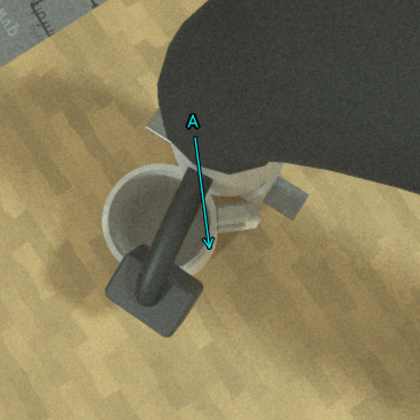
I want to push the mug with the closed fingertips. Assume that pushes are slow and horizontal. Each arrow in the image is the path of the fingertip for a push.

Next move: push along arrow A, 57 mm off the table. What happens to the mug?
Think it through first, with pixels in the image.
The push goes from (195, 137) to (209, 247).
In the image, it goes mostly down.
The center of mass is at (175, 227). Projected to the push's height, it's at (173, 223).
The push's line passes right of the center of mass.
Pushing down, right of the center of mass, turns it clockwise.
Answer: It slides, and turns clockwise by about 40° (seen from above).
